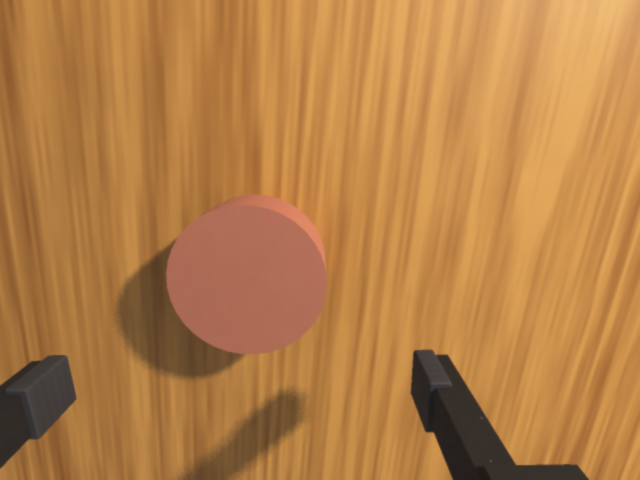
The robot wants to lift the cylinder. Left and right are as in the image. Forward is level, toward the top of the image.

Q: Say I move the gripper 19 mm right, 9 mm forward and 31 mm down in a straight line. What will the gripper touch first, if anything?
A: Nothing
